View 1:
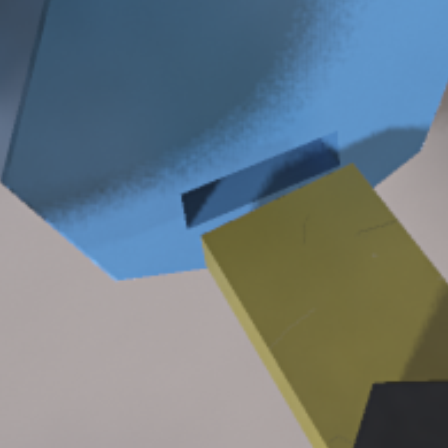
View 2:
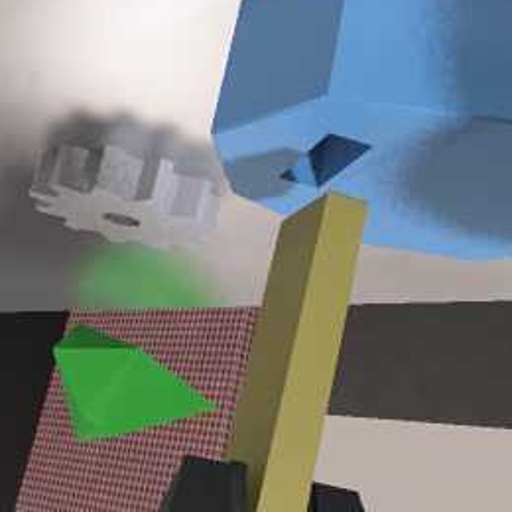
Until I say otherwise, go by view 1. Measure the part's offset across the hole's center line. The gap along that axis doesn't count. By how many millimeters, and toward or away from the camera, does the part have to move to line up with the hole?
1.2 mm away from the camera.
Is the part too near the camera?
Yes
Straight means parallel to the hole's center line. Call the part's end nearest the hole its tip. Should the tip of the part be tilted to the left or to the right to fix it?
The tip should be tilted to the right.
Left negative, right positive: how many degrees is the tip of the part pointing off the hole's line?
-2°
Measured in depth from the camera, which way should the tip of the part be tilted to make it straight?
Away from the camera
